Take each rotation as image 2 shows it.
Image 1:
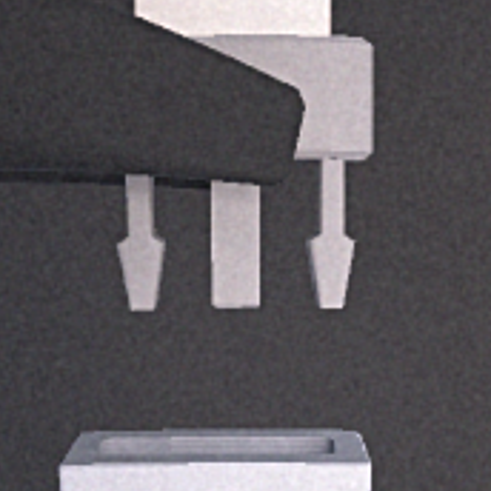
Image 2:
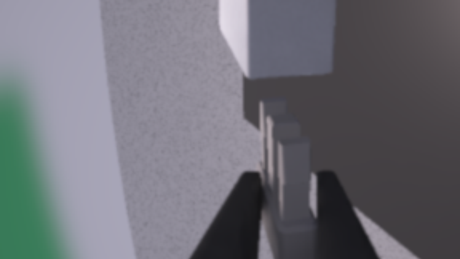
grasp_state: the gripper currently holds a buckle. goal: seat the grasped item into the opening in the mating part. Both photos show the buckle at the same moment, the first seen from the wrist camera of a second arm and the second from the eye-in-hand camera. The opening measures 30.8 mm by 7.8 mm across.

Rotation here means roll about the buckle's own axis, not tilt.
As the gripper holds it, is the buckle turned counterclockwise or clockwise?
counterclockwise

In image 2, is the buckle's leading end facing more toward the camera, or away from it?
toward
